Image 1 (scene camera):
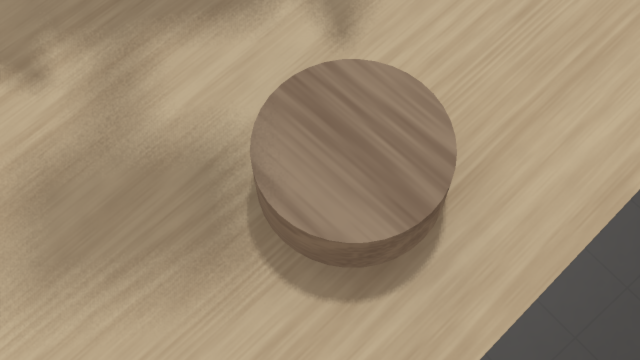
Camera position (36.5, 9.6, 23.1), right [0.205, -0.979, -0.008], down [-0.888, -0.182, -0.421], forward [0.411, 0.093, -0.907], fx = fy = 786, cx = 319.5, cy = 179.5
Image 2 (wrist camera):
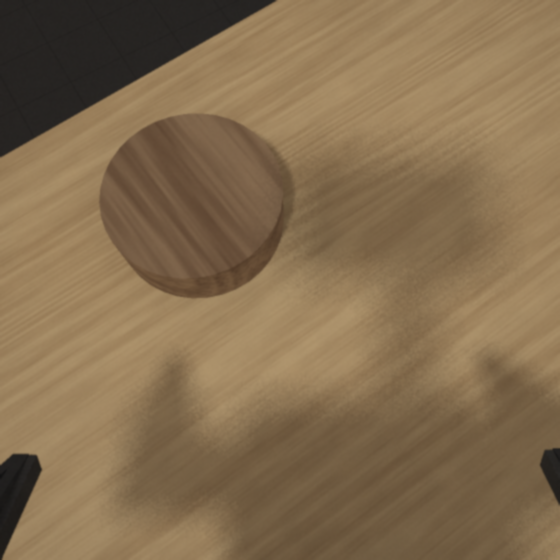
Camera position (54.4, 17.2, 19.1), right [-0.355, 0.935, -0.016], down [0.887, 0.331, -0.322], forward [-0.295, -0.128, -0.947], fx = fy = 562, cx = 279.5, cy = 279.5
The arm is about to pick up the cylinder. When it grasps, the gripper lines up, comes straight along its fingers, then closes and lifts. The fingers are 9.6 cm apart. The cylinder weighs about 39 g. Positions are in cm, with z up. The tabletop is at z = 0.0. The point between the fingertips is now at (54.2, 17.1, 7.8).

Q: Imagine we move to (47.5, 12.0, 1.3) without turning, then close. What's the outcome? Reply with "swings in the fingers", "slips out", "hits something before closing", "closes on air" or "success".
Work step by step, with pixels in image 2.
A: Open fingertips: (83, 220) and (358, 216)
Their height above the table: 1.3 cm
Way in: clear.
The fingers overlap it by 1.6 cm from their tips.
Width at the pads: 6.0 cm
Once gripped, the pads press on it about 10° from head-on.
Weight: about 39 g
Center of mass: (196, 206)
The pads can hold that.
Answer: success
